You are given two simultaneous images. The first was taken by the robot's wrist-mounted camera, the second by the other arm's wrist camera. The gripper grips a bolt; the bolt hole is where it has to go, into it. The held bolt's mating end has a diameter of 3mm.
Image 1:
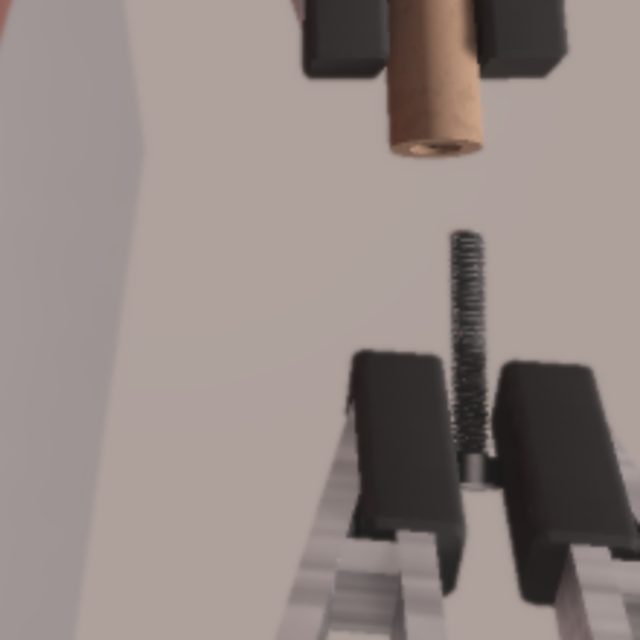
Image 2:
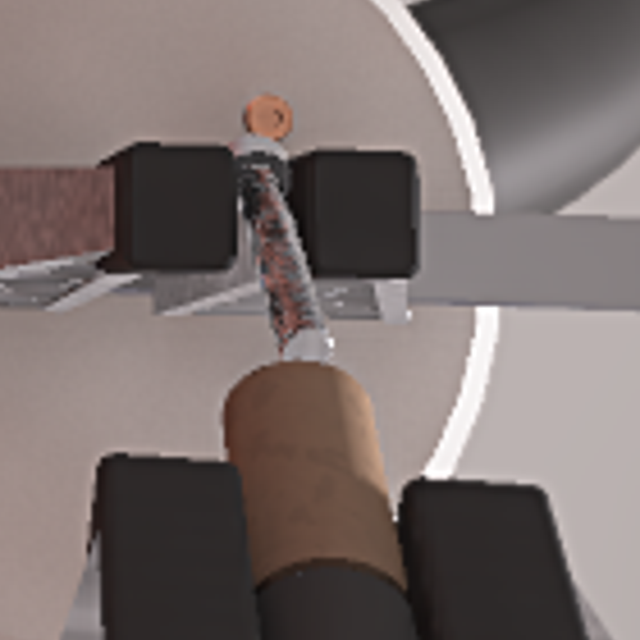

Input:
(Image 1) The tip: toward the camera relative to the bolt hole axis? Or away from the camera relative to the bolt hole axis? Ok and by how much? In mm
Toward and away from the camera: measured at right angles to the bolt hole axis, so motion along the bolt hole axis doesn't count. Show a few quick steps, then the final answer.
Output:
Image 1: tip at [466, 233], bolt hole at [436, 148]
Image 2: tip at [306, 352], bolt hole at [296, 416]
Let g be the gap along the axis, d the offset away from image 1's camera, and s the offset to the right in image 1
s ≈ 2.0 mm
In image 1 it looks 6.9 mm out along the axis: 0.98 g + 0.21 d = 6.9
In image 2 it looks 3.4 mm out along the axis: 0.7 g + 0.65 d - 0.29 s = 3.4
Solving: g = 7.4 mm, d = -1.9 mm
Answer: 1.9 mm toward

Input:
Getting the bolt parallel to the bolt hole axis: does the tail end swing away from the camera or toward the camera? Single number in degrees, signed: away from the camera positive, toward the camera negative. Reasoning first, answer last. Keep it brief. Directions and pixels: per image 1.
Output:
If it were straight, the bolt would be seen about 82° from end-on
It's seen about 76° from end-on
Its tail end leans 82 - 76 = 6° toward the camera, so its tip points away from the camera
Answer: 6

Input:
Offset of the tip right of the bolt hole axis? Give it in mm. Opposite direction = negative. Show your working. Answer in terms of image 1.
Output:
Tip at [466, 233], bolt hole at [436, 148]
Gap along the axis ≈ 7.5 mm
Pushed straight in, it lands at [460, 143]
Its miss has a component of 25.1 px right
Scale that way ≈ 12.32 px/mm
Offset = 25.1 / 12.32 = 2.0 mm
Answer: 2.0

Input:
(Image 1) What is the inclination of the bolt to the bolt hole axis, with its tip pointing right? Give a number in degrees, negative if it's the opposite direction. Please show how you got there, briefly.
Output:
Tip at [466, 233]
10 mm back along its center line: [468, 360]
If it were straight, that would be at [475, 361]
The difference has a component of 6.2 px left
At about 13.2 px/mm, that's 6.2 / 13.2 = 0.5 mm
Its tail end leans asin(0.5 / 10) = 3° that way, so its tip points right
Answer: 3
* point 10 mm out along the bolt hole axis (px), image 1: [443, 269]
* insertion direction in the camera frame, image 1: [0.01, -0.95, 0.31]
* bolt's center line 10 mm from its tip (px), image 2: [275, 248]
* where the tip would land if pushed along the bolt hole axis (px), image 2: [323, 449]
